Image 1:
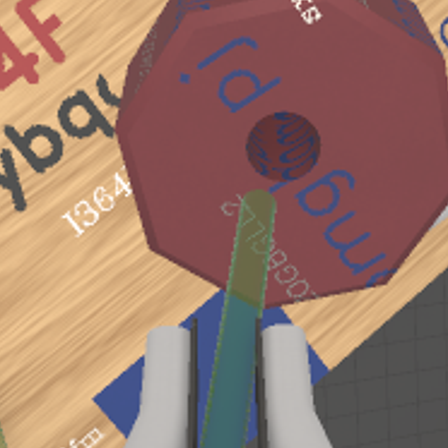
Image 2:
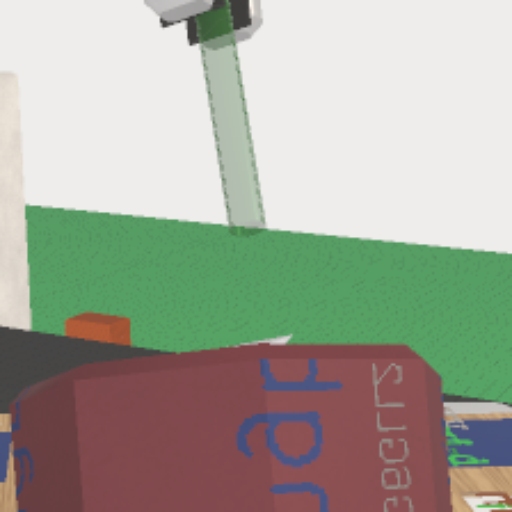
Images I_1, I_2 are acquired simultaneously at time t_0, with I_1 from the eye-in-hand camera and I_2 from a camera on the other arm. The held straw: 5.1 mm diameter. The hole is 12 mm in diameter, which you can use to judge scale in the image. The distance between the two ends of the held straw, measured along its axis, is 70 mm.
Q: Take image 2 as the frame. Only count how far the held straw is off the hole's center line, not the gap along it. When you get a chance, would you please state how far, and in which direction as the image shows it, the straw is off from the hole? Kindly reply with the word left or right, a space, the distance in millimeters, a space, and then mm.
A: right 1.1 mm
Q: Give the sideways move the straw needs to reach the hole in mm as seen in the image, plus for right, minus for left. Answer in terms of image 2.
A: -1.1 mm
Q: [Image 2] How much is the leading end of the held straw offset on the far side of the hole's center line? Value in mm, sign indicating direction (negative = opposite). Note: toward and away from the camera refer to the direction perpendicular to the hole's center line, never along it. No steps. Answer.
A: 4.5
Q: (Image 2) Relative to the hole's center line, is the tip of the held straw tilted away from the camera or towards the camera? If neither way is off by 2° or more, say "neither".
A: towards
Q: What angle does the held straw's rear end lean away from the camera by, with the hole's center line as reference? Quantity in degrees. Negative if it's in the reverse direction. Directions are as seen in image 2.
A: 9
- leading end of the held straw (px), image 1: (258, 204)
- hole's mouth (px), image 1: (283, 147)
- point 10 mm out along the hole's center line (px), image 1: (286, 171)
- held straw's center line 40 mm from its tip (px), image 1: (232, 380)
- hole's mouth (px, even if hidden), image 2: (251, 373)
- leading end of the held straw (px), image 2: (247, 228)
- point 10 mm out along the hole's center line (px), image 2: (245, 298)
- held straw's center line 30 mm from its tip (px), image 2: (215, 29)
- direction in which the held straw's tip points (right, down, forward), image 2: [0.15, 0.97, -0.17]
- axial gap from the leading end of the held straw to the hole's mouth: 20.3 mm
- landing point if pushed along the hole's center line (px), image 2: (259, 376)
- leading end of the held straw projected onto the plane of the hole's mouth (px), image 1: (255, 153)
